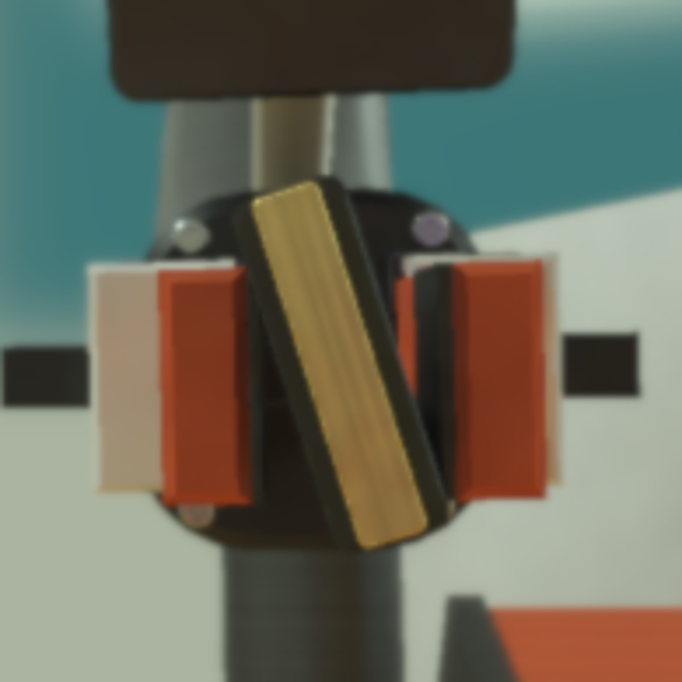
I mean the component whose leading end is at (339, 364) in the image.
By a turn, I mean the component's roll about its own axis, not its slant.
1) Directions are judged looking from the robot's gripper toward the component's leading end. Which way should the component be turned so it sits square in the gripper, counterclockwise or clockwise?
counterclockwise
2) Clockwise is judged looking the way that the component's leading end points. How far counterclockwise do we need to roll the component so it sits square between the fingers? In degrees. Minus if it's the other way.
16
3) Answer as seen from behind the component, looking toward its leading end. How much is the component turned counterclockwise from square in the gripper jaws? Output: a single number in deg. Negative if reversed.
-16
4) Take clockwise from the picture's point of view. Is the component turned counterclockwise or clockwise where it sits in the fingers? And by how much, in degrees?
counterclockwise, 16°
